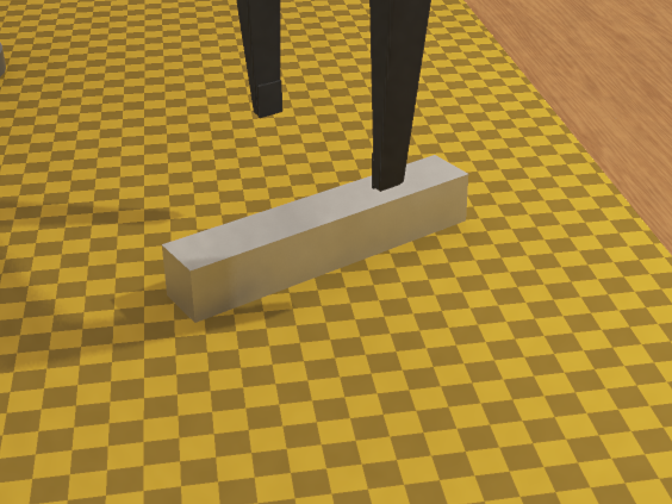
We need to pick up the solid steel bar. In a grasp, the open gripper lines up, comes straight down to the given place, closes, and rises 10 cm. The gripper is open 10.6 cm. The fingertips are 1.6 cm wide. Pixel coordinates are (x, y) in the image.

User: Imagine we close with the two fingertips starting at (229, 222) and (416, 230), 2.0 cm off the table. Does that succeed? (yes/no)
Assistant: no
